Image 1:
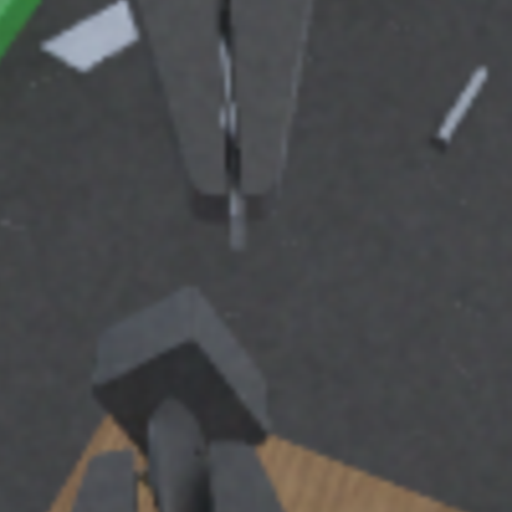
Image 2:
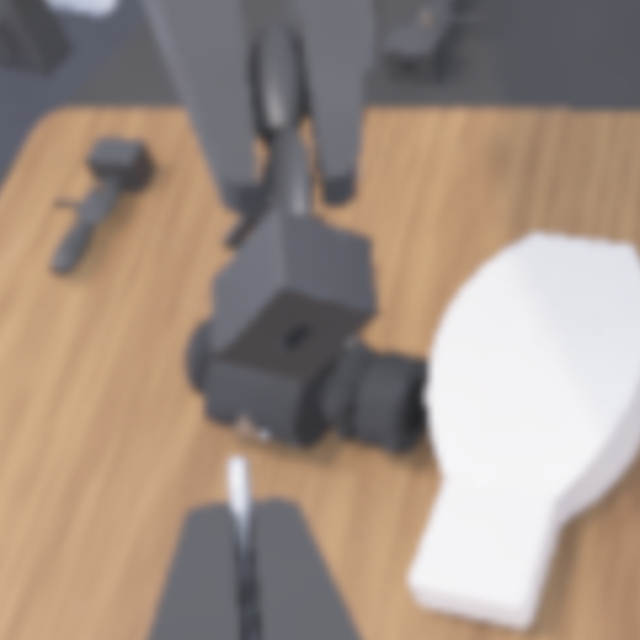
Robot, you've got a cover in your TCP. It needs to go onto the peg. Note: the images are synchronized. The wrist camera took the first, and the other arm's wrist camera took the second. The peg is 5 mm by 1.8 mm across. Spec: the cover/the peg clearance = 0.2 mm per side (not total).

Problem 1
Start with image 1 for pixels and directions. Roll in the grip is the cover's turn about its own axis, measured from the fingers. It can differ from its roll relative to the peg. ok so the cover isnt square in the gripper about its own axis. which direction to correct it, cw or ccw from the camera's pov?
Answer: cw
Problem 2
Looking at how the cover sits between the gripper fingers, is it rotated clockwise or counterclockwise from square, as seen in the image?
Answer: Counterclockwise
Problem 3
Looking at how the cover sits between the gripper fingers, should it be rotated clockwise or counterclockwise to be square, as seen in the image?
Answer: Clockwise
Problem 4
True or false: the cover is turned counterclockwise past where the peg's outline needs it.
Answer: True
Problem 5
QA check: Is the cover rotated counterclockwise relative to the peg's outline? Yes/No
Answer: Yes
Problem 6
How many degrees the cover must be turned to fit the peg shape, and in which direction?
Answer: 31° clockwise
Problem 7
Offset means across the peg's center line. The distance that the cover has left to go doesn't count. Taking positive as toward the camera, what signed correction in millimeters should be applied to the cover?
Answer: +5.0 mm
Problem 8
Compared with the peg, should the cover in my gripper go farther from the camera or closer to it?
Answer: It should go closer to the camera.
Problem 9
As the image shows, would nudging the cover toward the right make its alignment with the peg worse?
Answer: No
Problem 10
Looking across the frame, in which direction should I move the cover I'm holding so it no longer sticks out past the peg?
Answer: To the right.
